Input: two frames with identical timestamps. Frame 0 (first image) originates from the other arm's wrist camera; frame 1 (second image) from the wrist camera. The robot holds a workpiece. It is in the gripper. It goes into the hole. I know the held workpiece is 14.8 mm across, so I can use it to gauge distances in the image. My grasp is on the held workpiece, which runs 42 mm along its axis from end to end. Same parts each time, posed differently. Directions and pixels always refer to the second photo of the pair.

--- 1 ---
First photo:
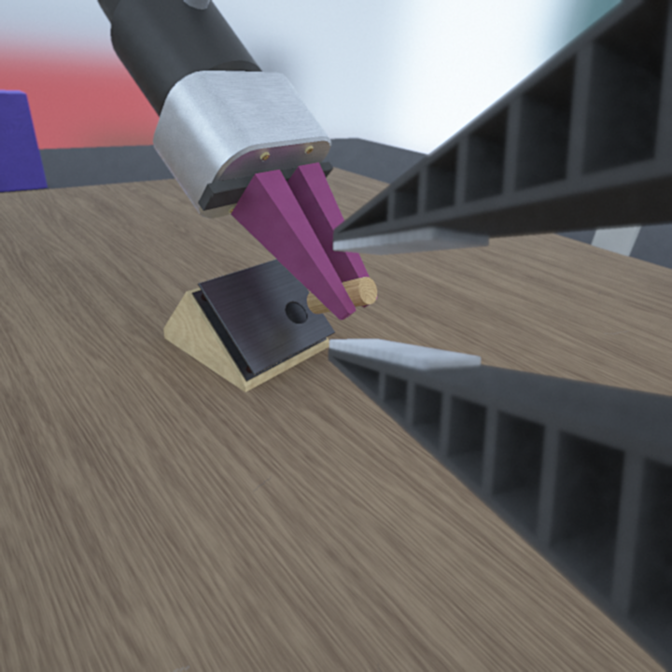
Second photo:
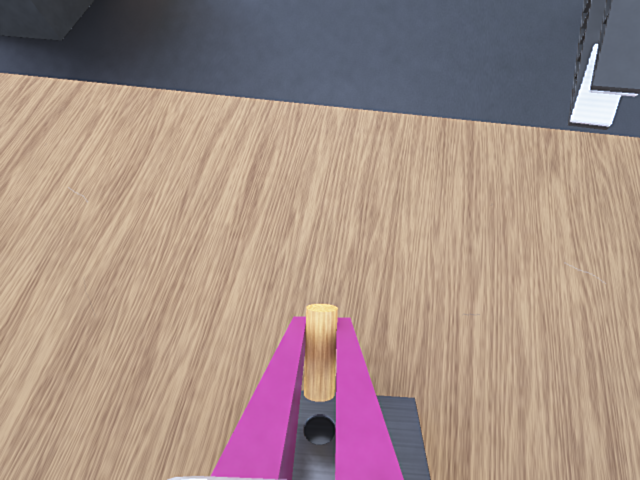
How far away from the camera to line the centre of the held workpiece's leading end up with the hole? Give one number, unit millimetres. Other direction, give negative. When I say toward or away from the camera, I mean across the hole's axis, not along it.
-3.8
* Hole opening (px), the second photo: [319, 428]

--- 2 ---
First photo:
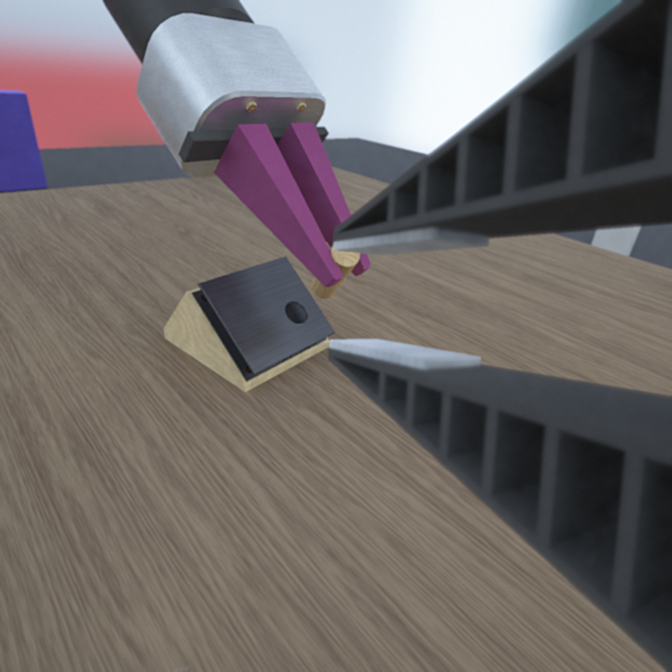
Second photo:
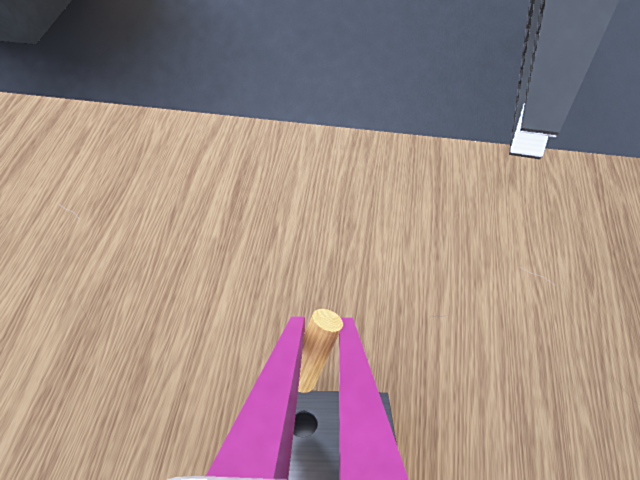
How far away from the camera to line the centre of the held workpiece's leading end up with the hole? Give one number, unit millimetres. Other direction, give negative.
-0.4
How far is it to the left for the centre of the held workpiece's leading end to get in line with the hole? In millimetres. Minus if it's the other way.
0.0
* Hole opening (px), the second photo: [303, 423]

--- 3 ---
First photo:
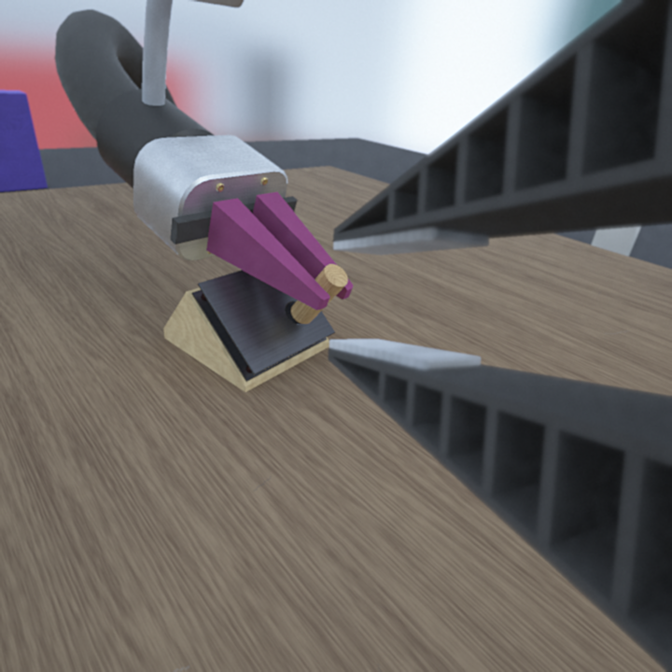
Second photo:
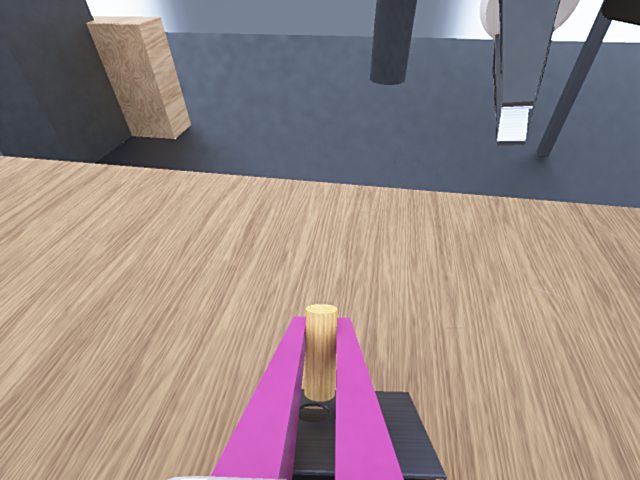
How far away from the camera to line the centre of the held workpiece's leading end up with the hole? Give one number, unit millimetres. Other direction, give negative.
-3.6
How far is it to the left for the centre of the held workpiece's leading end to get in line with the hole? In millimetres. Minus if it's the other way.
+3.3
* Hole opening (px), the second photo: [312, 412]

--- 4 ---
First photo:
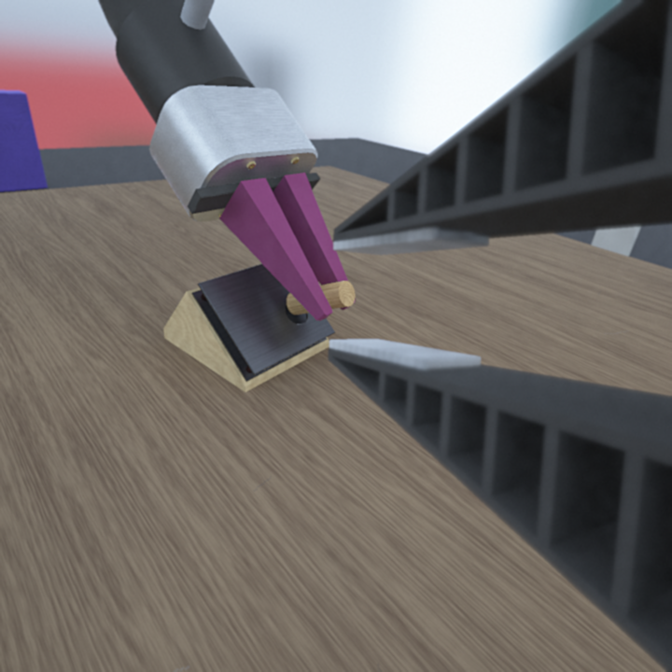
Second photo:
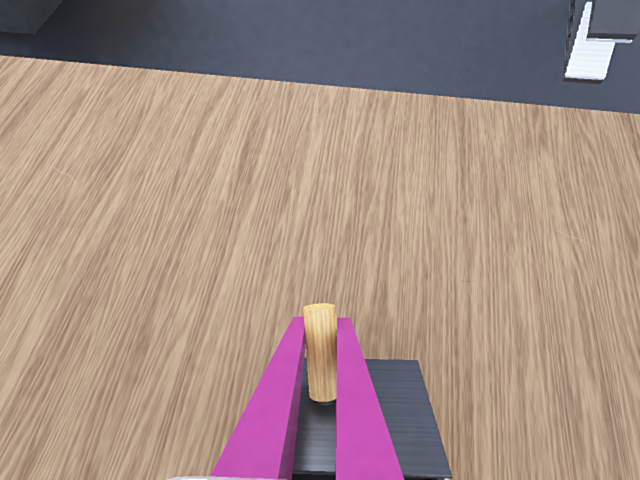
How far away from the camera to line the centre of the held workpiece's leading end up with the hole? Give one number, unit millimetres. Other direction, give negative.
+5.1
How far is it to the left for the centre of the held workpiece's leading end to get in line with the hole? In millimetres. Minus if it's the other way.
-0.3
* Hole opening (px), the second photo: [325, 391]
